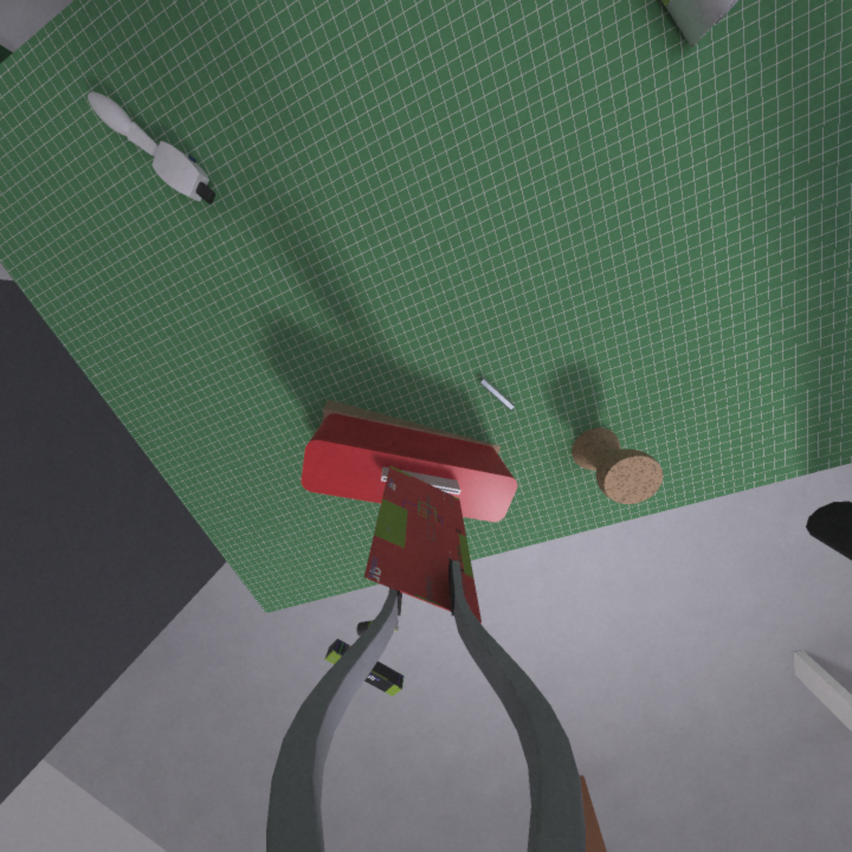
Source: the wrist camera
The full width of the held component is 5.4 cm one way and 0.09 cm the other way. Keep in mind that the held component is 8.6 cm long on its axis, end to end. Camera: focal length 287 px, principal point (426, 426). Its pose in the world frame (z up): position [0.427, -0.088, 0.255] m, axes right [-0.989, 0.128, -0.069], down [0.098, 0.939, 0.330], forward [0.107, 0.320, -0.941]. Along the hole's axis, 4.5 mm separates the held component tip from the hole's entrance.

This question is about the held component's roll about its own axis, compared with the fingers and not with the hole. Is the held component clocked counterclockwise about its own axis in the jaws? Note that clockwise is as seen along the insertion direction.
No
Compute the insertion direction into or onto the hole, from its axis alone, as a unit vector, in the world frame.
[0.14, -0.06, -0.99]
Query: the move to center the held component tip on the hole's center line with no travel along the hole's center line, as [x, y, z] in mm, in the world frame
[3.0, 4.5, 0.2]
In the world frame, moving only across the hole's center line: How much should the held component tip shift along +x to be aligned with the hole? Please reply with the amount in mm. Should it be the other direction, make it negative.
3.0
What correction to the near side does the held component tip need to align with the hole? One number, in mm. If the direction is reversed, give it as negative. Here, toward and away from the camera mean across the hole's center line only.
-4.6
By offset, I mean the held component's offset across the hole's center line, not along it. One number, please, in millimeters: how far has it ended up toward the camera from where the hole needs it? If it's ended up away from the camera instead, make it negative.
+4.6 mm
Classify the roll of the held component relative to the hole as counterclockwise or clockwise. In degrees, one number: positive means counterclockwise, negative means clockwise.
-15
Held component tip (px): (425, 482)
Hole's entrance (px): (421, 485)
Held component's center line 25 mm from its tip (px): (425, 506)
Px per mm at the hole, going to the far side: 1.2
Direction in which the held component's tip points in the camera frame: [0.00, -0.37, 0.93]
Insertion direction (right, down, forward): [-0.08, -0.37, 0.93]
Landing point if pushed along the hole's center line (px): (425, 479)
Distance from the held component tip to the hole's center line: 5.4 mm
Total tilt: 5°
